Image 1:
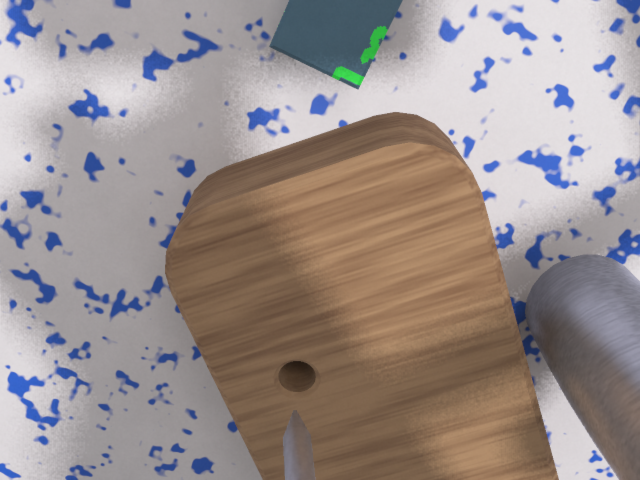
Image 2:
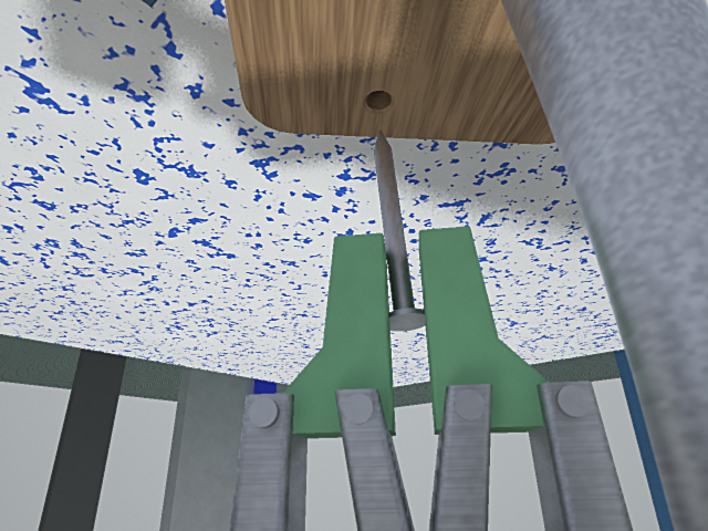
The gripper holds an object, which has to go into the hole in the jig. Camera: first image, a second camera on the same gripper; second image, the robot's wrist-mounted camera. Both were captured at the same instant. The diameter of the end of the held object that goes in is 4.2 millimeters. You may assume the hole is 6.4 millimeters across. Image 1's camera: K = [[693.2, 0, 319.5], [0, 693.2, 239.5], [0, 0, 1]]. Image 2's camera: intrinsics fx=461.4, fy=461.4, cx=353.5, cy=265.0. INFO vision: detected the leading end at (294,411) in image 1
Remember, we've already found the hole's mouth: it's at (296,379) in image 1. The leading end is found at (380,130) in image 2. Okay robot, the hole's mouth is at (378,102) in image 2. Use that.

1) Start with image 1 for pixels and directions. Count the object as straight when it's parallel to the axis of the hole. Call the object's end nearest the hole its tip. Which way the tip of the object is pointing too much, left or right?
It points too much to the left.
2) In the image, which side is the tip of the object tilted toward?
Left
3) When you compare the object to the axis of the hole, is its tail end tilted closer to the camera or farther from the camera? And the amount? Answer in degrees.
1° farther
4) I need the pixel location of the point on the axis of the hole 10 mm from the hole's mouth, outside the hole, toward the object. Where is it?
(295,416)
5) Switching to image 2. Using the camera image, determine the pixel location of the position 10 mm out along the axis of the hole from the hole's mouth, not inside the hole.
(380,134)
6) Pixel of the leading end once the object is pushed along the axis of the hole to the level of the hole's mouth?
(378,103)
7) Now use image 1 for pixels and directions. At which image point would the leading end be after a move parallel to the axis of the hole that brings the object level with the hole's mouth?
(296,379)
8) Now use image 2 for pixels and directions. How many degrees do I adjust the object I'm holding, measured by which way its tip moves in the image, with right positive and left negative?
3°
